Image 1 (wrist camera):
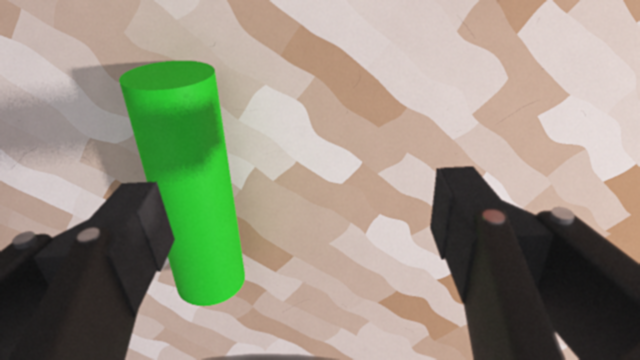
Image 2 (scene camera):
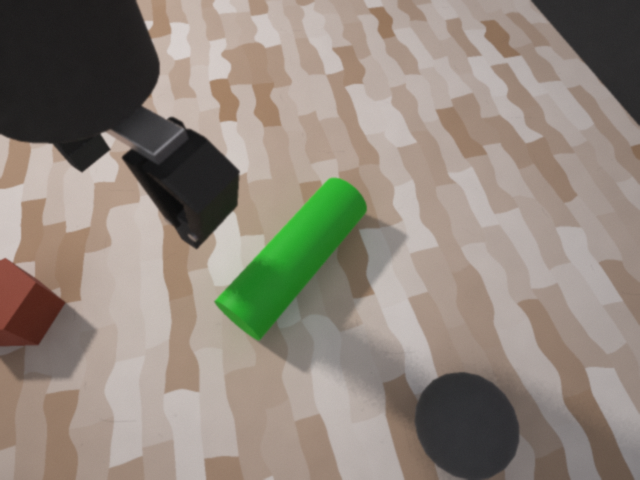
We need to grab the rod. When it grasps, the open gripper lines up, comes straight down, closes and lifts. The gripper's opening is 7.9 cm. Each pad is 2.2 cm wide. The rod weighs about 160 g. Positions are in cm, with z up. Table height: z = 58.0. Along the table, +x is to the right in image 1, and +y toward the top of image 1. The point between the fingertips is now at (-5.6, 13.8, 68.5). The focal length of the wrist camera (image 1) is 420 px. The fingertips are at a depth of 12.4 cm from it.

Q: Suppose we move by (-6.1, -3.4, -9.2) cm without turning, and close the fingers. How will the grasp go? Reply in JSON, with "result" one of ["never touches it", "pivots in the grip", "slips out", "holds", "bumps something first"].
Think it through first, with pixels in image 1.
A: Open fingertips: (116, 158) and (266, 151)
Their height above the table: 1.3 cm
Way in: clear.
The fingers overlap it by 2.8 cm from their tips.
Width at the pads: 4.1 cm
Once gripped, the pads press on it head-on.
Weight: about 160 g
Center of mass: (193, 192), 1.9 cm horizontally from the middle of where it's gripped
The pads can hold that.
Answer: {"result": "holds"}
